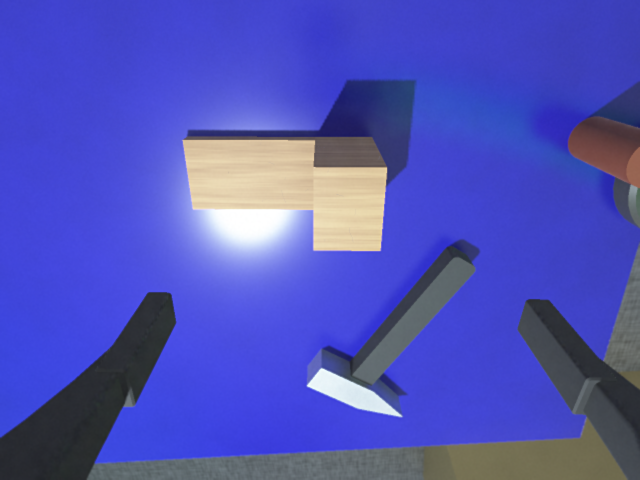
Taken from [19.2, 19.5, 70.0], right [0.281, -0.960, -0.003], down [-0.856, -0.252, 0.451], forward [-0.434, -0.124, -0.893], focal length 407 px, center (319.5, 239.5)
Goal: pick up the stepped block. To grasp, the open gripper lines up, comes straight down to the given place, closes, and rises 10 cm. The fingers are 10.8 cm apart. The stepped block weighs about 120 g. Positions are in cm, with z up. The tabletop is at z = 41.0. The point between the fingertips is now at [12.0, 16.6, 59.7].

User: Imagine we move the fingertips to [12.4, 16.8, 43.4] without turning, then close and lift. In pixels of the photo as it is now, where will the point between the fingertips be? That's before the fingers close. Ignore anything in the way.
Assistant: [332, 157]

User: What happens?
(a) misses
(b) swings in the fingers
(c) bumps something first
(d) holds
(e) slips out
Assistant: d

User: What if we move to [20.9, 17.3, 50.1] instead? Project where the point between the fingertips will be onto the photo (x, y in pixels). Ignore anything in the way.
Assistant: [383, 6]

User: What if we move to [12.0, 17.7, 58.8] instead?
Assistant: [315, 287]

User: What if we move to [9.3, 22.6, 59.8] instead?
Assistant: [142, 336]

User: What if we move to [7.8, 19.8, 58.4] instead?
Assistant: [230, 359]

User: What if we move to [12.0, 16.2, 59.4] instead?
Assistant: [359, 309]

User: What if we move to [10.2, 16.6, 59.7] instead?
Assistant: [331, 354]

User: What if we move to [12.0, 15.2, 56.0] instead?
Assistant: [376, 264]

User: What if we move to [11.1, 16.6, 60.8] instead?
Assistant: [341, 357]
